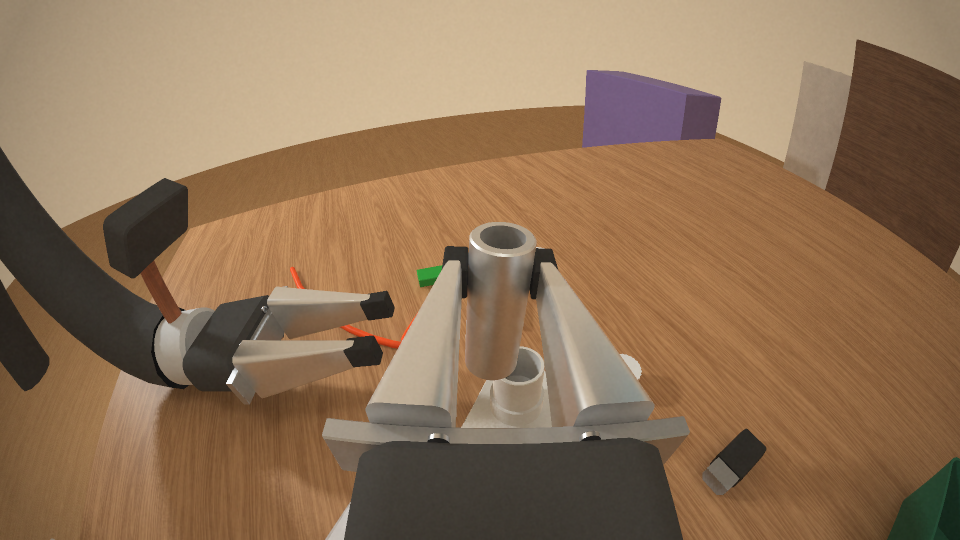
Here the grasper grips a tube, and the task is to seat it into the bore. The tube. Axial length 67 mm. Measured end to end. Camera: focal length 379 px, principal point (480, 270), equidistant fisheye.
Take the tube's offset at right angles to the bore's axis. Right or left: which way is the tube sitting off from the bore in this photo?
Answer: left
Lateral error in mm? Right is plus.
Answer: -14.4 mm
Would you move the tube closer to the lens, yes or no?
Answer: No
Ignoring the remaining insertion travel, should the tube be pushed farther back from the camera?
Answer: Yes.
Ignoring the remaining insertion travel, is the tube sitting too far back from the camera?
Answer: No.
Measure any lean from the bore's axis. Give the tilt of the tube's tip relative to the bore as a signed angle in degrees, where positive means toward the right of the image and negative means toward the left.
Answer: -5°
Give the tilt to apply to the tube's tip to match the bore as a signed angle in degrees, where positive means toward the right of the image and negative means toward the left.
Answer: +5°
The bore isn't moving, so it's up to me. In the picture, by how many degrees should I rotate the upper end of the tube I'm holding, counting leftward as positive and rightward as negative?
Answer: 5°
